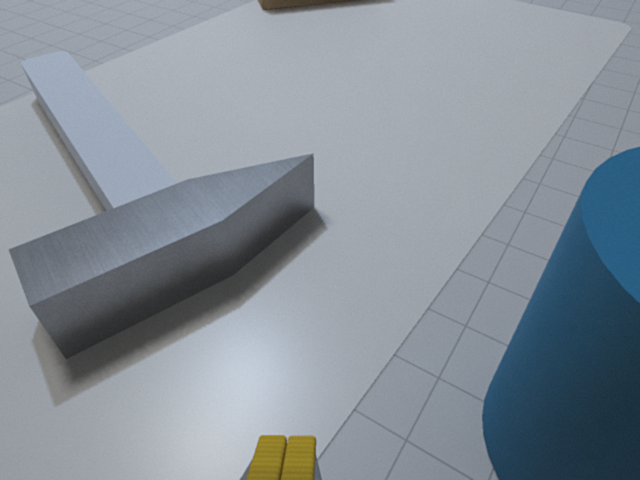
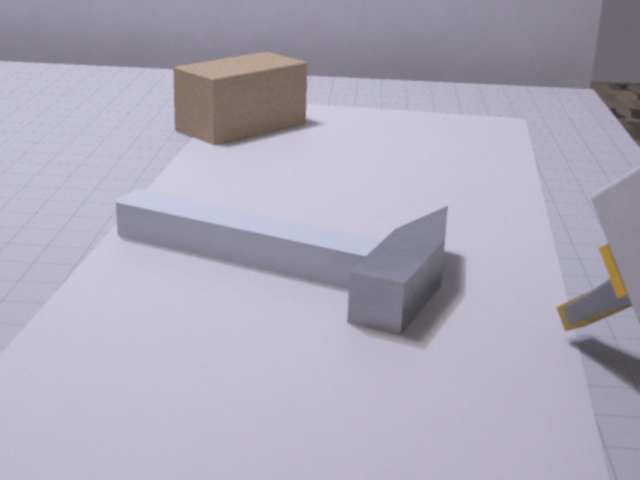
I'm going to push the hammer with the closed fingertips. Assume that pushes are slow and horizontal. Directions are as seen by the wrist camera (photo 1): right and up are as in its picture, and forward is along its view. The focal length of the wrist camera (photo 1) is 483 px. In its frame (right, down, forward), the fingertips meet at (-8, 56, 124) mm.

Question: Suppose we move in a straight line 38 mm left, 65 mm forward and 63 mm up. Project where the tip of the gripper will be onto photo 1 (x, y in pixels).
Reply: (200, 222)

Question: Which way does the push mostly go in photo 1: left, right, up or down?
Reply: up

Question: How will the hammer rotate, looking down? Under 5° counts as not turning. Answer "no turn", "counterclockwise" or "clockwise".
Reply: counterclockwise
